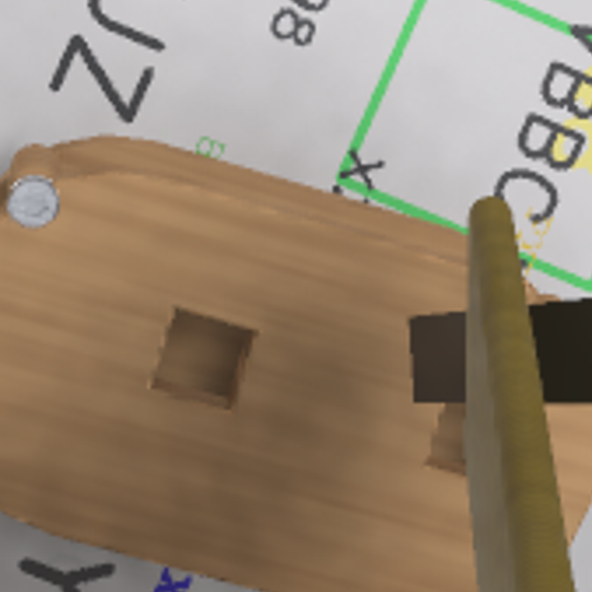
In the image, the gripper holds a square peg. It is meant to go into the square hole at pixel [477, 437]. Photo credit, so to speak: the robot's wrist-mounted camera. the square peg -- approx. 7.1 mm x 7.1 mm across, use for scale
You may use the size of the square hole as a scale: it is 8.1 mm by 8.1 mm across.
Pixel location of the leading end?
(451, 356)

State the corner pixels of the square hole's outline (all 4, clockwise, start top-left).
(450, 387), (528, 409), (503, 487), (425, 466)

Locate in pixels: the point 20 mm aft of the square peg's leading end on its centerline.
(528, 353)

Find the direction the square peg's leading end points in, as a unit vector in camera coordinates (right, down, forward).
[-0.25, 0.20, 0.95]

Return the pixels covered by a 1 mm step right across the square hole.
10.1

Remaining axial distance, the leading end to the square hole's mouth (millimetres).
29 mm

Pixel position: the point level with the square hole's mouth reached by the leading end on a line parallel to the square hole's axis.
(401, 280)

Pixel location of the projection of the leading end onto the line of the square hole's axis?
(536, 535)

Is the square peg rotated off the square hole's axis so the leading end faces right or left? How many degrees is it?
8° left

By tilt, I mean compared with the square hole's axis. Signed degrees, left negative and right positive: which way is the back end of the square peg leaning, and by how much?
+8°

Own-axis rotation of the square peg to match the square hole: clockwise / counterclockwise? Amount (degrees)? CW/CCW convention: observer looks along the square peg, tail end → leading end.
18° clockwise

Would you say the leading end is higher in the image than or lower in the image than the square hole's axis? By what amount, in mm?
16 mm higher

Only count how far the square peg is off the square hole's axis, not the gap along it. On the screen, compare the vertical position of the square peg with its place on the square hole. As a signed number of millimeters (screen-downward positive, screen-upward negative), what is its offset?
-16 mm

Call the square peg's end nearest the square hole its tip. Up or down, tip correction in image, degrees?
Up 15°
